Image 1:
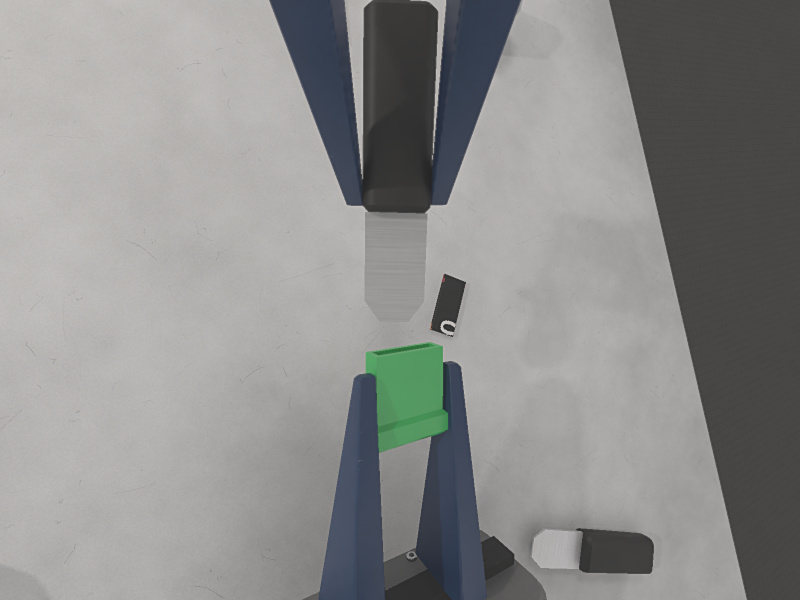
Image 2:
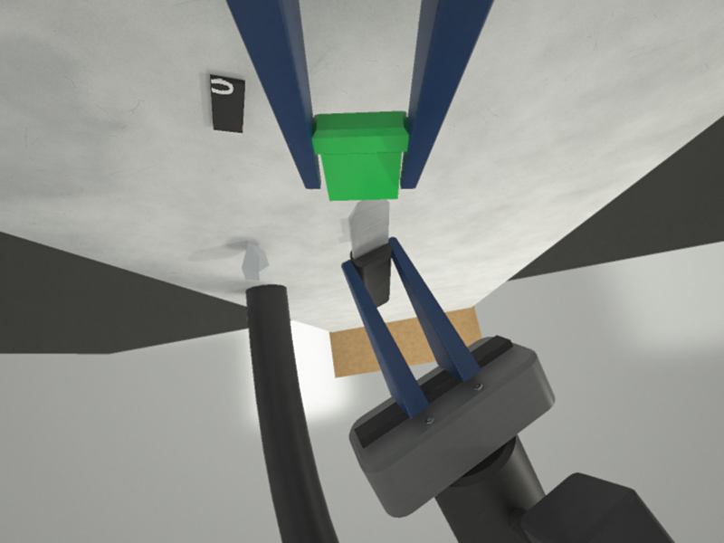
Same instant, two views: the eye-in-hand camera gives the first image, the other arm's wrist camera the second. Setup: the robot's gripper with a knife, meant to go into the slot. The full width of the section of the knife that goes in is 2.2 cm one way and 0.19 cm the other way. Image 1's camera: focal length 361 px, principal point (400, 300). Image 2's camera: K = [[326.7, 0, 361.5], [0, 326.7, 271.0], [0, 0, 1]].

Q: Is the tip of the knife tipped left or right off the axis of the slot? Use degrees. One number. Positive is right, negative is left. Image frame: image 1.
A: -2

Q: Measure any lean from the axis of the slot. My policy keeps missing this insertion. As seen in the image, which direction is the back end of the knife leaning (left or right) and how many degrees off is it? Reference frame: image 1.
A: Right, 2 degrees

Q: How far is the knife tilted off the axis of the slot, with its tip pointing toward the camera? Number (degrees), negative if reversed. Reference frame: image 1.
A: -4

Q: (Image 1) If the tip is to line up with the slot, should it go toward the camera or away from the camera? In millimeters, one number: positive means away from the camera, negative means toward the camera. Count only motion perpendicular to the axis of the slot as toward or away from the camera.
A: -3.2

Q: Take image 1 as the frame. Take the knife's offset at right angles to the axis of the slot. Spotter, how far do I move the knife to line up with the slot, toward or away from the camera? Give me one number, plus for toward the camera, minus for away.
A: +3.2 mm

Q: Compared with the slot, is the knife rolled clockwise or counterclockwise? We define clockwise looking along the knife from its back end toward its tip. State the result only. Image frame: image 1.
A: Clockwise

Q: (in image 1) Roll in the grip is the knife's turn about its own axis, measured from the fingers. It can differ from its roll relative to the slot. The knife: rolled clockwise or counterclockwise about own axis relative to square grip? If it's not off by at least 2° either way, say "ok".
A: ok

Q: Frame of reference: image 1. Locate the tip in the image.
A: (393, 321)

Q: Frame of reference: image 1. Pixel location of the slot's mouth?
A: (405, 349)

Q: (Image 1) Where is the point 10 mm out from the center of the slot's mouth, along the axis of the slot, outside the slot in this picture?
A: (405, 322)

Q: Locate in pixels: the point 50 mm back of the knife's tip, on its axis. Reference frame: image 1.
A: (397, 182)

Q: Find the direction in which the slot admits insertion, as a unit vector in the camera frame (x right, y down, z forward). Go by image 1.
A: [0.01, 0.99, 0.12]

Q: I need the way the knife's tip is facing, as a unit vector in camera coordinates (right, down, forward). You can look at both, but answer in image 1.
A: [-0.03, 0.98, 0.19]

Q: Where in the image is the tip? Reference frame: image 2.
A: (368, 198)

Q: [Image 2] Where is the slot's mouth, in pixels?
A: (363, 192)

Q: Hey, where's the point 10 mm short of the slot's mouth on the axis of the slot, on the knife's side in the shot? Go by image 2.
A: (364, 207)

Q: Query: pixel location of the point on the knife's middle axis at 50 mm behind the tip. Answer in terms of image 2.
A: (371, 259)

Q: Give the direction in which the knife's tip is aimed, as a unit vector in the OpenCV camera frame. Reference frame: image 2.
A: [-0.05, -0.53, -0.85]

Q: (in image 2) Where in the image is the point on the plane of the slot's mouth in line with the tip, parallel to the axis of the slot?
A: (367, 183)

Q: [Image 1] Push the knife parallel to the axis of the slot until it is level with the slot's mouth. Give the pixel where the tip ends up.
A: (394, 346)
